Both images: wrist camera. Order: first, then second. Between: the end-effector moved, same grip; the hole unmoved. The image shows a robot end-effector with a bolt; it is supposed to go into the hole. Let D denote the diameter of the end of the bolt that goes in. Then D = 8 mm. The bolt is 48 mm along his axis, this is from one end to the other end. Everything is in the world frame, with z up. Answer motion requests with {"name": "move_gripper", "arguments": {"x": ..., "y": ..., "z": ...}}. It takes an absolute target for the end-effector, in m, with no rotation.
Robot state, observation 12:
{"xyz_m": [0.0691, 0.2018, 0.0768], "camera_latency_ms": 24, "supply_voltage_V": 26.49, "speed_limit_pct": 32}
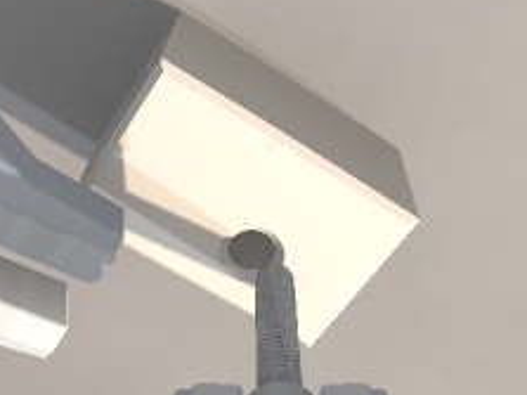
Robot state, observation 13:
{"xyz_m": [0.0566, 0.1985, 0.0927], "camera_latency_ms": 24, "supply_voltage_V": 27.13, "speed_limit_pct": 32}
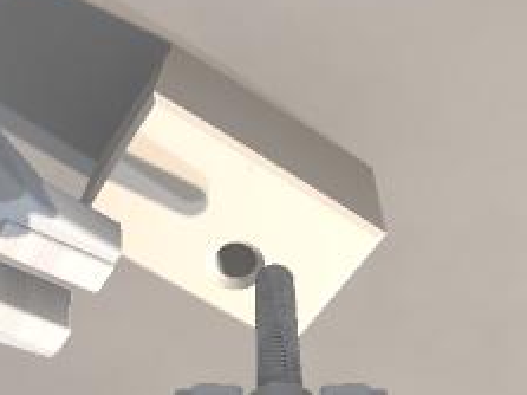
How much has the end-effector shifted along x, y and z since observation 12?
[-0.0125, -0.0033, 0.0159]

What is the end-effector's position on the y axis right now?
0.1985 m

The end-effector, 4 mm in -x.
{"name": "move_gripper", "arguments": {"x": 0.0526, "y": 0.1985, "z": 0.0927}}
